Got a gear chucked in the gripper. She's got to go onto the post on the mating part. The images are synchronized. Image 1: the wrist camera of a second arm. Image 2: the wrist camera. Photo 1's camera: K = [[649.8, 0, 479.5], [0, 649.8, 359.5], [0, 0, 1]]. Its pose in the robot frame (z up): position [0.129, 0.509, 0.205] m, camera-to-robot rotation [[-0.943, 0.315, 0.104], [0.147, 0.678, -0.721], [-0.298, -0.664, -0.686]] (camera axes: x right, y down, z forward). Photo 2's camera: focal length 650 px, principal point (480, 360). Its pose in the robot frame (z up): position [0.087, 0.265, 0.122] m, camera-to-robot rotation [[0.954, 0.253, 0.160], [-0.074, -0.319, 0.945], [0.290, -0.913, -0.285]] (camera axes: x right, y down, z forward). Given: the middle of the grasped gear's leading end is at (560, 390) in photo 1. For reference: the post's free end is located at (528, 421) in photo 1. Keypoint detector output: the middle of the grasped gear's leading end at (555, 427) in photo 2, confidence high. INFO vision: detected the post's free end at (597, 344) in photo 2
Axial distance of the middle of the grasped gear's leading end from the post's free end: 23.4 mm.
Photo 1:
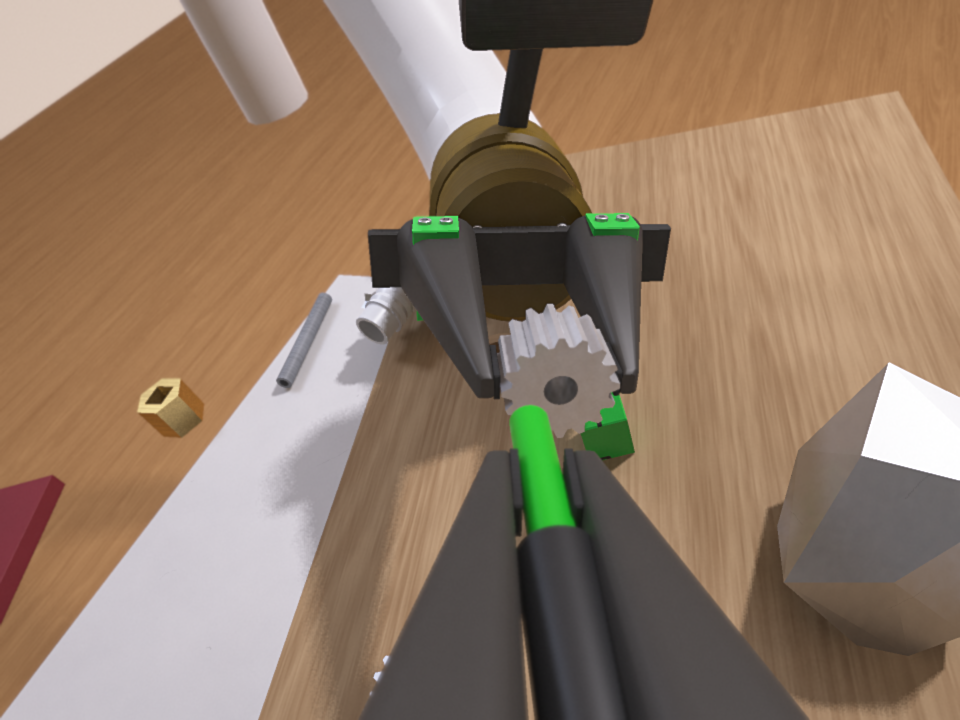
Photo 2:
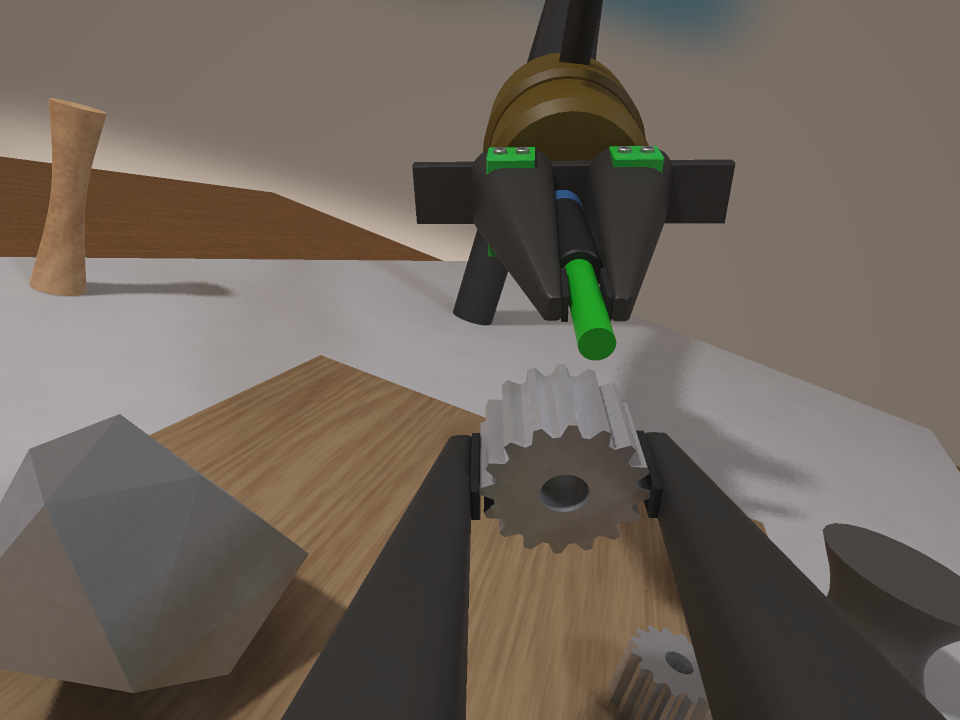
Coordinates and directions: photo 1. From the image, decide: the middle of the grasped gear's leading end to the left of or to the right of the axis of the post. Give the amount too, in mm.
9.6 mm right

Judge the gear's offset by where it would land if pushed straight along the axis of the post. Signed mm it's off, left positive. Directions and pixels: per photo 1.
-9.6 mm

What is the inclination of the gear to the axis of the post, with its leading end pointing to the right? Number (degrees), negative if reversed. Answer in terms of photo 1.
0.2

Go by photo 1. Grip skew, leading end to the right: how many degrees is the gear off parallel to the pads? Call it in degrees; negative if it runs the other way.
0.0

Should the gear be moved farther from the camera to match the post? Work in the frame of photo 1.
No

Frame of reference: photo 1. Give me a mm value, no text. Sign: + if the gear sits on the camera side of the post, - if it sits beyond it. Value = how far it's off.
-9.5
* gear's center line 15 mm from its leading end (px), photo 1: (552, 362)
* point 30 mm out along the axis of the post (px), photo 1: (516, 357)
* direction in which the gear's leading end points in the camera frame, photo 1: [0.06, 0.51, -0.86]
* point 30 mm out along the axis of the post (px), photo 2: (617, 420)
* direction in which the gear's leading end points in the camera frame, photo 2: [0.01, -0.52, 0.85]
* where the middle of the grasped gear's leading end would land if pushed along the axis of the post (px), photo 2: (547, 368)
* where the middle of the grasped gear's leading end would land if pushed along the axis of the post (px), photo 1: (576, 443)

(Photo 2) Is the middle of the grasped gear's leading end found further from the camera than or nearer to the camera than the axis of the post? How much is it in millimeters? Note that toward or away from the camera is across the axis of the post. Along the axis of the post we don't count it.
4.2 mm further

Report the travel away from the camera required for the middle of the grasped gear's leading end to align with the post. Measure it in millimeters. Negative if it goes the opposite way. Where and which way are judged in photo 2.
-4.2
